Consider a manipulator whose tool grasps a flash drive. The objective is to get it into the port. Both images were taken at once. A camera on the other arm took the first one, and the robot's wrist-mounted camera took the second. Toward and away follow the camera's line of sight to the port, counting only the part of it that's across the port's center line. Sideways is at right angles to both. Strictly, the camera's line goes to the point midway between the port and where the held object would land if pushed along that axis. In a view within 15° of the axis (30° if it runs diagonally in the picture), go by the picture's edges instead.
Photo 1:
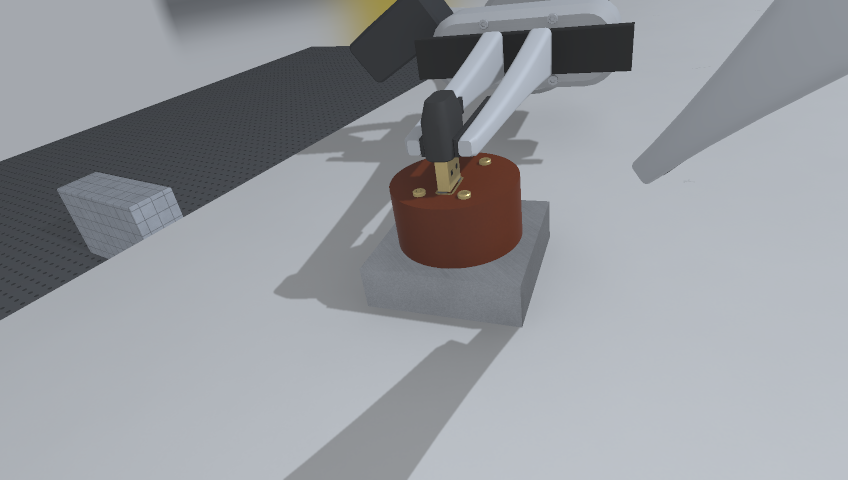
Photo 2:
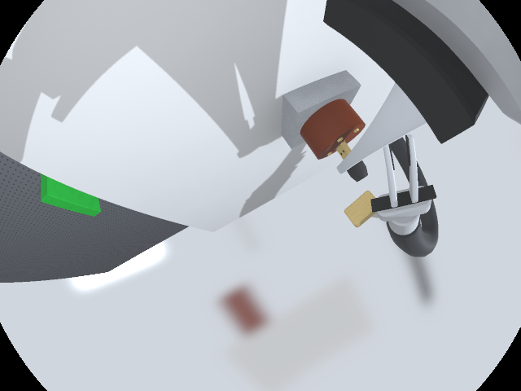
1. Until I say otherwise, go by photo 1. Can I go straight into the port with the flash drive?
Yes. It's lined up and straight, so guide it straight in.
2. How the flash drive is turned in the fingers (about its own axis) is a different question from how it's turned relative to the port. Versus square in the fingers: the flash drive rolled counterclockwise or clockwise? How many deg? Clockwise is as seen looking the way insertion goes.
0.0 deg
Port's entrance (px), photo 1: [449, 185]
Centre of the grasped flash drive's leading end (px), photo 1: [449, 184]
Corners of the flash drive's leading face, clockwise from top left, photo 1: [448, 176], [460, 176], [450, 192], [437, 191]
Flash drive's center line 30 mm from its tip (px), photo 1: [439, 98]
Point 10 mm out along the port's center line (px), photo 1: [446, 158]
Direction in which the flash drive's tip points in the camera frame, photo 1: [0.14, 0.85, 0.51]
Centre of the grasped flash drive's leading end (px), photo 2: [340, 145]
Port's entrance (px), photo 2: [340, 144]
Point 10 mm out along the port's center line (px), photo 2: [347, 155]
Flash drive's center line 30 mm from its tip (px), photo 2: [361, 177]
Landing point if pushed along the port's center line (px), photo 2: [340, 144]
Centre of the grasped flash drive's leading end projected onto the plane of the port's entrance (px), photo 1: [449, 185]
